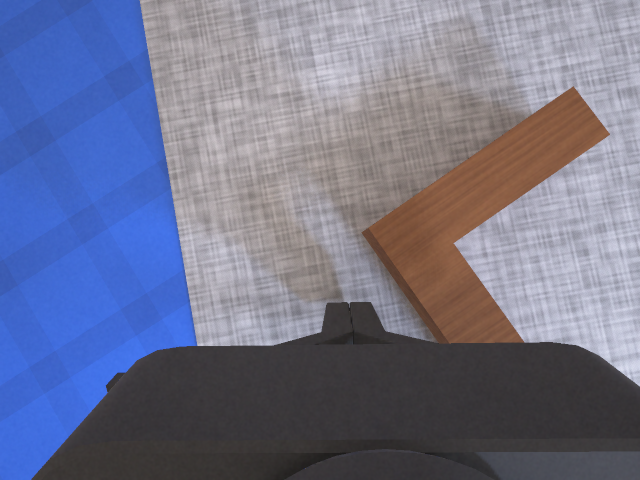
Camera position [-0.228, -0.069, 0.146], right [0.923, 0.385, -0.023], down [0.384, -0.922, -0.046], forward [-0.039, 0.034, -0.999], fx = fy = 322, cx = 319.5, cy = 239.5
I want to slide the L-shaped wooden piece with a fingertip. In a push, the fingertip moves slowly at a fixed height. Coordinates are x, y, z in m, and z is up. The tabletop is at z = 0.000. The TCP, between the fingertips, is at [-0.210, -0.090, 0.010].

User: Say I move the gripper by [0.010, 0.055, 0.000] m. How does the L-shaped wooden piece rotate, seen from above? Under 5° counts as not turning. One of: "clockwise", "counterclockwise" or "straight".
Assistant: clockwise

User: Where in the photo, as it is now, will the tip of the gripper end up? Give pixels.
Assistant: [420, 205]

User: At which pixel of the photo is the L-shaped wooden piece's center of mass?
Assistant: [474, 257]

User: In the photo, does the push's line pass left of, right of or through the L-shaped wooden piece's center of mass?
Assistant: Left of it

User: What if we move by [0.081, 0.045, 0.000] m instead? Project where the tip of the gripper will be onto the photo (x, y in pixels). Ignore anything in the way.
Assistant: [573, 293]

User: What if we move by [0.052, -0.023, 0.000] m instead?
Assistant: [445, 421]

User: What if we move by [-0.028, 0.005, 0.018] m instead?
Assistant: [285, 285]

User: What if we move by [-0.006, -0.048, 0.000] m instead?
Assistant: [292, 421]

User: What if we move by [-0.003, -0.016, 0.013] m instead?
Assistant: [327, 362]

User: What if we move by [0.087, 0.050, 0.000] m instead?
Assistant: [592, 288]
